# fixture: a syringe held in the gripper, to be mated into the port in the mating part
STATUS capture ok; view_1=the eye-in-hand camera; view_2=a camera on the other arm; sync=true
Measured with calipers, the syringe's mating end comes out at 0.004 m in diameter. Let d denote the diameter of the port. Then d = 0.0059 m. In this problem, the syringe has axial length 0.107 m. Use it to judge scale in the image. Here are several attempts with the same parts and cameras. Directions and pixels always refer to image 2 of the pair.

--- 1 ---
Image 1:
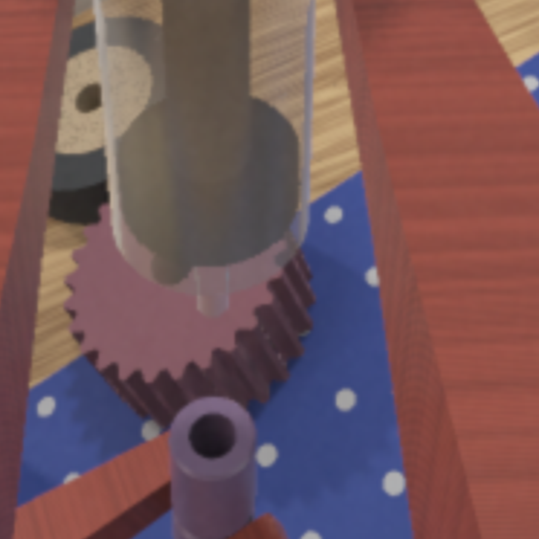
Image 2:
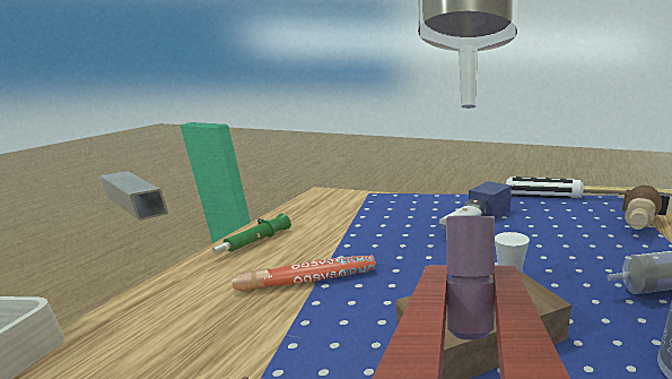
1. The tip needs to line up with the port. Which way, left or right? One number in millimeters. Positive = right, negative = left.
0.4

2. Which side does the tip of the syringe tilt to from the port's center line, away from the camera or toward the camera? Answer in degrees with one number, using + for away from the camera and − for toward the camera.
0.1
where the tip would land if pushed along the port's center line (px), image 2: (468, 215)

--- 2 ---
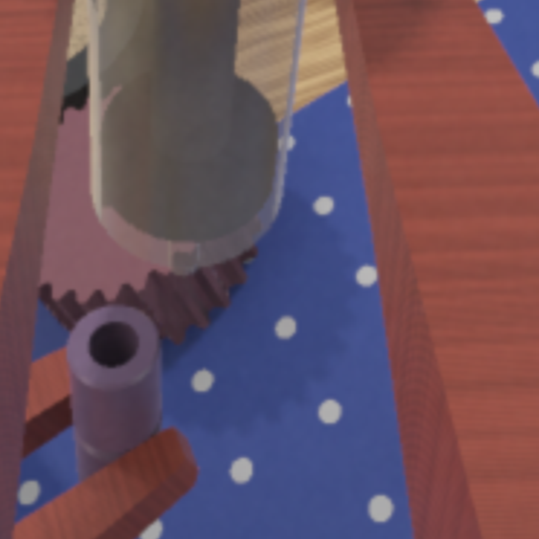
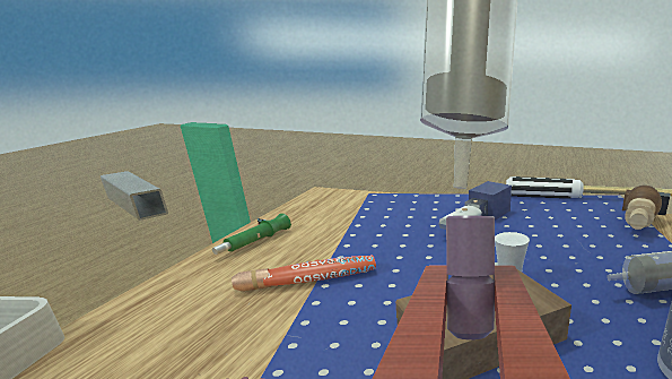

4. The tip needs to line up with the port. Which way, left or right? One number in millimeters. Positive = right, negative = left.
2.3

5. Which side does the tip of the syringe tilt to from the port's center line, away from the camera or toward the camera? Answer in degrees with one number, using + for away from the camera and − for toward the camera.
-0.5
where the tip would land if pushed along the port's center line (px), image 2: (460, 216)

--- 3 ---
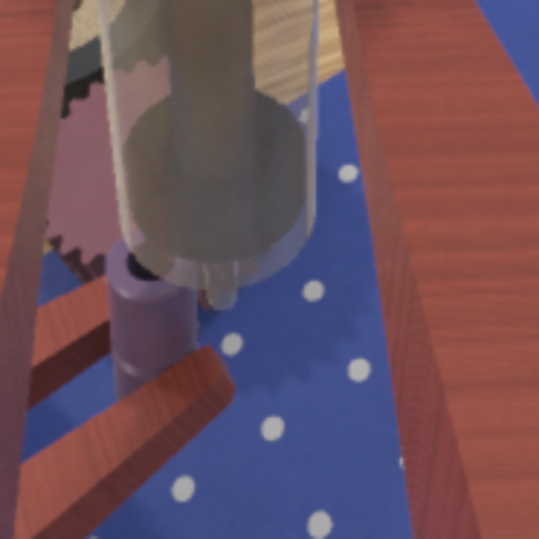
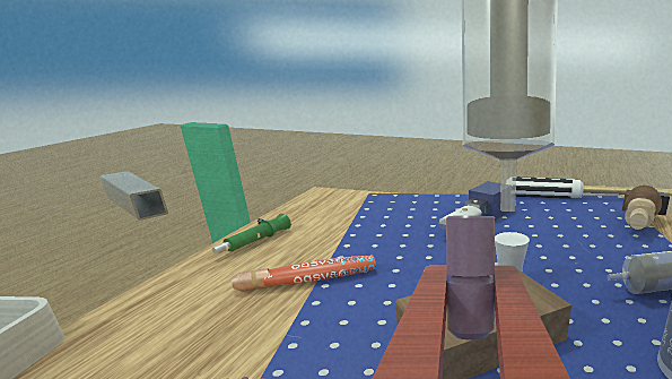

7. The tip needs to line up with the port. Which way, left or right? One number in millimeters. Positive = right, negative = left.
-8.5

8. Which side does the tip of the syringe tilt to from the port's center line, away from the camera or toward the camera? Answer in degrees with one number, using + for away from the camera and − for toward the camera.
1.6
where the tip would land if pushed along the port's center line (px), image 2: (508, 216)

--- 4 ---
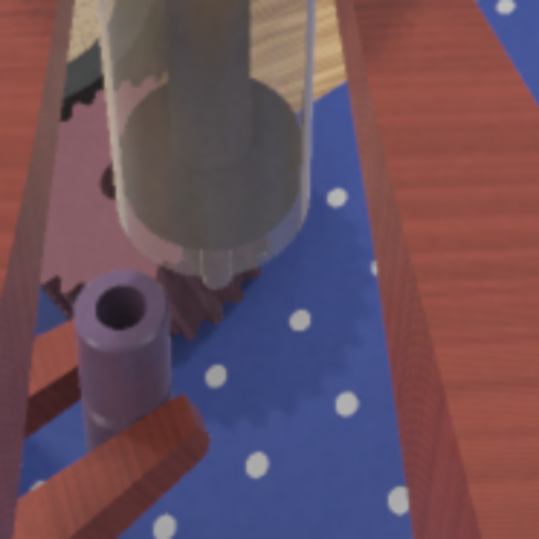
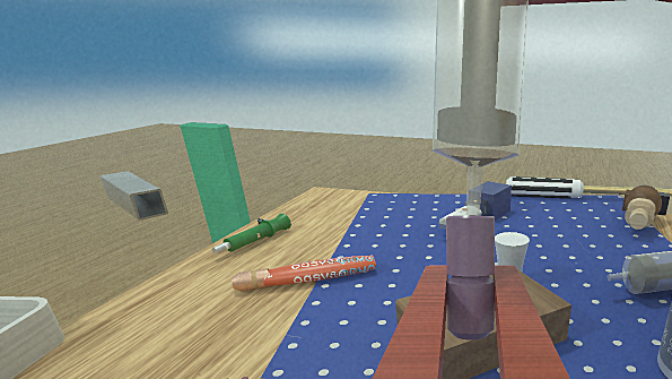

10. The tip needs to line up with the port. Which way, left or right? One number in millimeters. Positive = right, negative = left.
-0.5

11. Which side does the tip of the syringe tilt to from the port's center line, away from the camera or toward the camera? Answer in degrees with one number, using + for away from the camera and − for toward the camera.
2.1
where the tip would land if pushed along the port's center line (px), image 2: (472, 216)

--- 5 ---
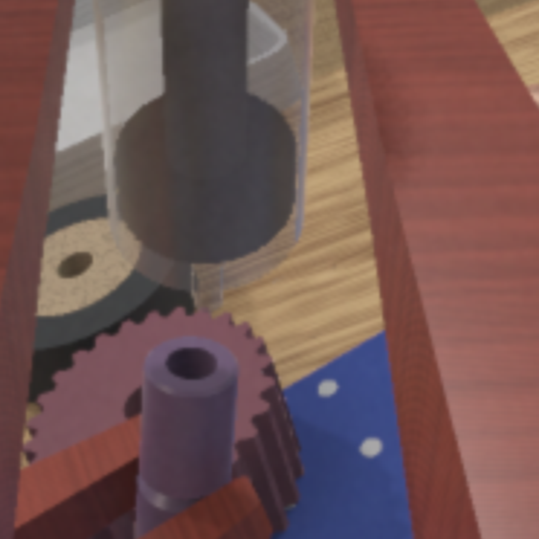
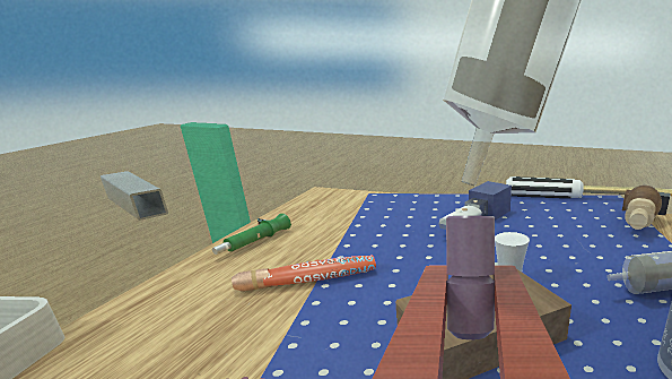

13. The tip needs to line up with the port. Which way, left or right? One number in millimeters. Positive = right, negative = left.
0.5

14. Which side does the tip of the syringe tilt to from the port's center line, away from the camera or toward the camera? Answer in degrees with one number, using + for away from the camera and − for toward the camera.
10.7
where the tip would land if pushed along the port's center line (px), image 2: (468, 215)

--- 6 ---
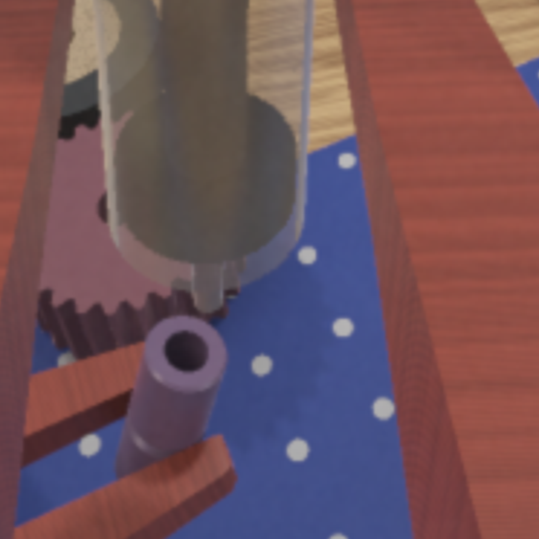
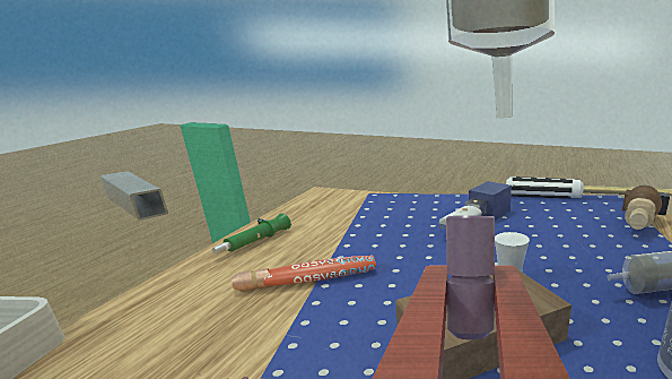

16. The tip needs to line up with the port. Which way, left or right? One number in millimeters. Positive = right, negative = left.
-7.2

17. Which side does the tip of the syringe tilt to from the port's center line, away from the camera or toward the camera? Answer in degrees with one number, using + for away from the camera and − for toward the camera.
10.9
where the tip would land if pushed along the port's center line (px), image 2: (503, 215)
